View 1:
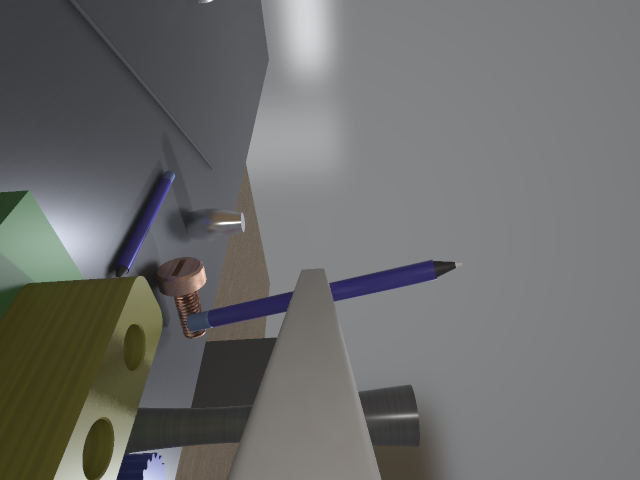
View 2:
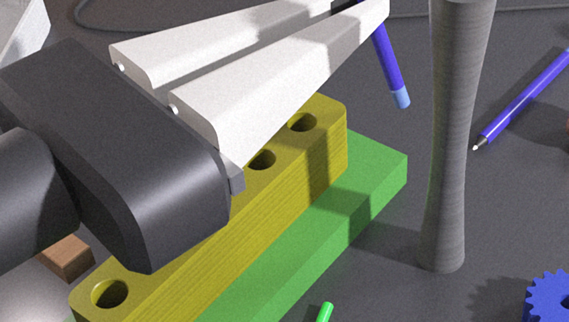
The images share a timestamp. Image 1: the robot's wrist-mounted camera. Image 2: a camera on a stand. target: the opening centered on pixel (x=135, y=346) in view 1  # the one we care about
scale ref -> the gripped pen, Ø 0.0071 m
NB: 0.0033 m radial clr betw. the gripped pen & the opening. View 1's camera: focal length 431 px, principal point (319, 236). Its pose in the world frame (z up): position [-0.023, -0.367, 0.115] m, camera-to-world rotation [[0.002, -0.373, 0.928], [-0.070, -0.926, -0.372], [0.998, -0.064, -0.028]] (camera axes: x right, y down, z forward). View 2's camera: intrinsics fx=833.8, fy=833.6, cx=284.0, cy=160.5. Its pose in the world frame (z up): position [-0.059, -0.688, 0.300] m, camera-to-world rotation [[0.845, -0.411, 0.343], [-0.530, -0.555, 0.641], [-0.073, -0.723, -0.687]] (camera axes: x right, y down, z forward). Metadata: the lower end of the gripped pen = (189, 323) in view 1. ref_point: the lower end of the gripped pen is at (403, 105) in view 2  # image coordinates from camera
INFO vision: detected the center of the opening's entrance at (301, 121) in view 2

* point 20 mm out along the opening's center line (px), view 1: (201, 343)
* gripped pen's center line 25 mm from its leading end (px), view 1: (243, 311)
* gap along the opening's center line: 1.0 mm

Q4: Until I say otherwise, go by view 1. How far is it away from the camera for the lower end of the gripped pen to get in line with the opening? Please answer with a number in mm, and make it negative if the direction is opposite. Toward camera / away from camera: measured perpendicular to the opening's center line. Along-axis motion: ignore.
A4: -46.2

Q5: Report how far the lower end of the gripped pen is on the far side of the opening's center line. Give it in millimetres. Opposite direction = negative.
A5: 46.2
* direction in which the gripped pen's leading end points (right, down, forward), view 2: [0.36, 0.76, 0.54]

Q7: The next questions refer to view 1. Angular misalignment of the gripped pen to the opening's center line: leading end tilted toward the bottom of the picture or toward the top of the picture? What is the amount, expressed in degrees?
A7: 7° down
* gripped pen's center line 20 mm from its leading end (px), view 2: (390, 69)
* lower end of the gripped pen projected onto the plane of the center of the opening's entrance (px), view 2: (403, 107)

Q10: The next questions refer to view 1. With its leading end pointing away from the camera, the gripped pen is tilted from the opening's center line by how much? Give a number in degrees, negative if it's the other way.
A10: 17

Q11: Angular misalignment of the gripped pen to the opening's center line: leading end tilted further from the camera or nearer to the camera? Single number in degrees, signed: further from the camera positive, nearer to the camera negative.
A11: 17
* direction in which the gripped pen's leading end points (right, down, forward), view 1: [-0.93, 0.24, 0.29]
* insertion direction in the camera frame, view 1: [-1.00, 0.06, 0.03]
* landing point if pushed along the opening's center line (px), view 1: (187, 323)
